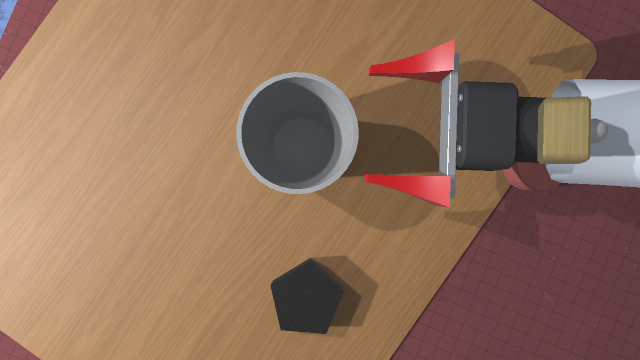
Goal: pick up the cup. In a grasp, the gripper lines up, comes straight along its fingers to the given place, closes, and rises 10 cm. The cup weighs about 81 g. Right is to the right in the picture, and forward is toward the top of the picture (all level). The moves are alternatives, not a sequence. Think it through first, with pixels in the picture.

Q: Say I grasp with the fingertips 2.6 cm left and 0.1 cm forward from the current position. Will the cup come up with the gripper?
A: Open fingertips: [328, 173] and [332, 72]
Their height above the table: 10.0 cm
Way in: a finger hits the cup at [342, 173].
Answer: No.

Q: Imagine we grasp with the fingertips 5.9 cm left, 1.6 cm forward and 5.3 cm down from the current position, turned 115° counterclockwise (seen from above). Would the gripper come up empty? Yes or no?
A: Open fingertips: [249, 130] and [329, 97]
Their height above the table: 4.7 cm
Way in: clear.
The fingers overlap it by 1.1 cm from their tips.
They meet a corner or a slope.
That's too steep for friction to hold.
Answer: Yes

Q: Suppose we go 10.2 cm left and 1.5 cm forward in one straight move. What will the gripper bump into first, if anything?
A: Path of the gripper's tip: [367, 124] to [223, 102]
Height above the table: 10.0 cm to 10.0 cm
After 1.6 cm, a finger hits the cup at [343, 171].
Answer: The cup
